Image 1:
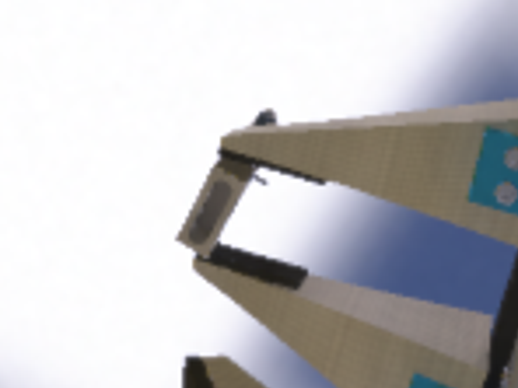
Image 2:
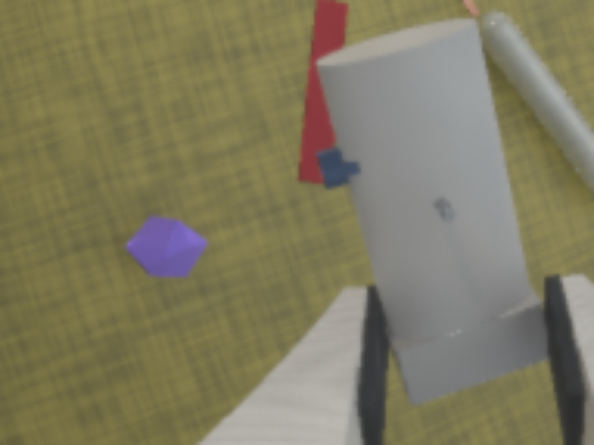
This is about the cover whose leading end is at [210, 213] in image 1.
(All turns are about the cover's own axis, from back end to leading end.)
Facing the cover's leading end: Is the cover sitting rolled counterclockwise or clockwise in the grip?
clockwise
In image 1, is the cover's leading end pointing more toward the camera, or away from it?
toward
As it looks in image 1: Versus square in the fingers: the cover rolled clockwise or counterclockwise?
clockwise
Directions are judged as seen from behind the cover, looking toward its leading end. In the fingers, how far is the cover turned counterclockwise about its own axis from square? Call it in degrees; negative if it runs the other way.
15
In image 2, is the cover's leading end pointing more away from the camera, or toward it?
away
